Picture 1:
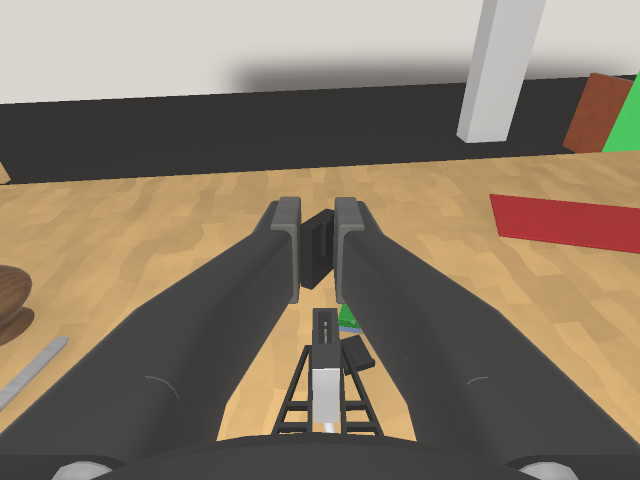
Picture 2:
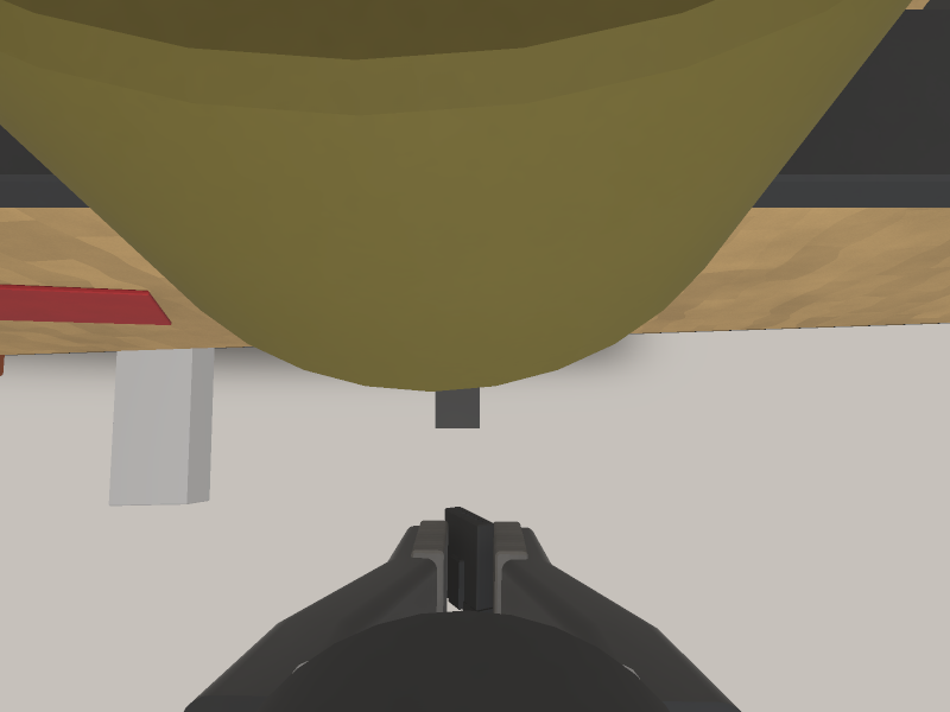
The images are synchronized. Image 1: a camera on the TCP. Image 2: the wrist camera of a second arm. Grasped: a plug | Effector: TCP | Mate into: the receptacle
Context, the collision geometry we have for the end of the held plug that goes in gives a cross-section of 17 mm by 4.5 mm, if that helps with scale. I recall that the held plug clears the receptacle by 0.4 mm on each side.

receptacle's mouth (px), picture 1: [325, 326]
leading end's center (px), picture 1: [318, 276]
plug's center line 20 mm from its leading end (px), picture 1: [319, 222]
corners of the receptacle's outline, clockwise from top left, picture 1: [318, 311], [331, 311], [333, 343], [318, 343]
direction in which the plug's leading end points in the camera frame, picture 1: [-0.01, 0.90, 0.43]
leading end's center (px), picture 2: [468, 515]
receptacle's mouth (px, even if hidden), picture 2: [458, 422]
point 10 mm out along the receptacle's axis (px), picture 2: [458, 464]
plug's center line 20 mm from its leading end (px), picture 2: [467, 598]
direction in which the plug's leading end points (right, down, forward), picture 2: [0.01, -1.00, -0.03]
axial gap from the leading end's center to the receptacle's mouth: 22.0 mm
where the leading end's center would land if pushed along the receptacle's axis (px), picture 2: [468, 422]
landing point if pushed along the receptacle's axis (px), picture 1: [319, 327]
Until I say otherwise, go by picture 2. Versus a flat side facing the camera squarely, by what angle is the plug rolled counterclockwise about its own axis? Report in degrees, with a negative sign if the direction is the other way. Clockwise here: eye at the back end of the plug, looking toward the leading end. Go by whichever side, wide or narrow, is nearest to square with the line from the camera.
-28
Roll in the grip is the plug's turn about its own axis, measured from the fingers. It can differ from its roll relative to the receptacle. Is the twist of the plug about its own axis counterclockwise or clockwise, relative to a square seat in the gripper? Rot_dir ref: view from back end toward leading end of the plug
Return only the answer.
clockwise
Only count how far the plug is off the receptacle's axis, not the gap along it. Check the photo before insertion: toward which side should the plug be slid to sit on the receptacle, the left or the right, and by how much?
The left, 2.3 mm
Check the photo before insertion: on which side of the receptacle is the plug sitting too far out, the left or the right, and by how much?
The right, 2.3 mm
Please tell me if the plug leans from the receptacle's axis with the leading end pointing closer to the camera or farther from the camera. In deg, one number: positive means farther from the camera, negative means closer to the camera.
-1
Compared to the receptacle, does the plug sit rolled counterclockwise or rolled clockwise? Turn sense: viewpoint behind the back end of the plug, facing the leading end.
clockwise
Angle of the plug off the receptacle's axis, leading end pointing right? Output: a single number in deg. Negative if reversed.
1
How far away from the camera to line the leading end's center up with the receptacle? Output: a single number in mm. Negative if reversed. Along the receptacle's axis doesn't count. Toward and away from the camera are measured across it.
0.6
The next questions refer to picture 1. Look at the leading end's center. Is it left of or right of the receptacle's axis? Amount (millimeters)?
left, 2.3 mm
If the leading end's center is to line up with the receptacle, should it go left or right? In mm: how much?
right, 2.3 mm
